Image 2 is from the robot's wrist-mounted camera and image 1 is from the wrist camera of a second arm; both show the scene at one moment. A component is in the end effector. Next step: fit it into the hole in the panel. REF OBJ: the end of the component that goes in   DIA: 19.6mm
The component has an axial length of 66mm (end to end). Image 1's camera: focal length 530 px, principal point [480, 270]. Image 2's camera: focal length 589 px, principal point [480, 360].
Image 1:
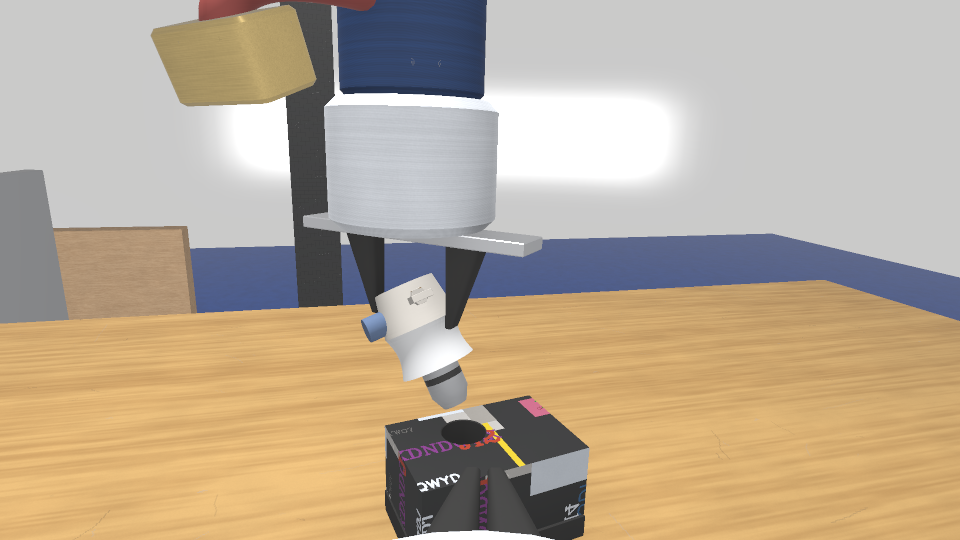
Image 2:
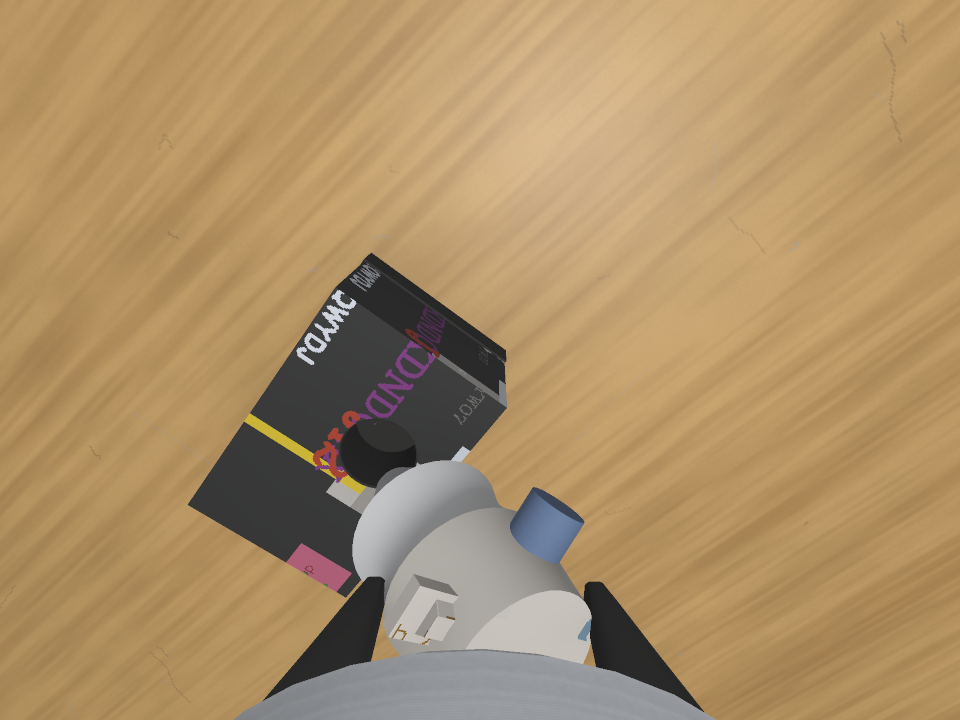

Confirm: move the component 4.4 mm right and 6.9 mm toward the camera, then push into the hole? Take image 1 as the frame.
No. Tilt the component's tail end 25° right and 16° toward the camera, pivoting on its tip. Then make that move, and push it straight in.
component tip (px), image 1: [455, 403]
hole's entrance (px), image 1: [463, 431]
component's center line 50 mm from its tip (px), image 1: [415, 313]
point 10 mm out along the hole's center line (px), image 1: [464, 413]
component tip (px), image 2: [397, 487]
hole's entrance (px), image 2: [378, 454]
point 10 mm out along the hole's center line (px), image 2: [371, 472]
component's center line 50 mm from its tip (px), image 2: [484, 607]
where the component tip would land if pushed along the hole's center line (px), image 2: [403, 466]
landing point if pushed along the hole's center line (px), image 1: [455, 424]
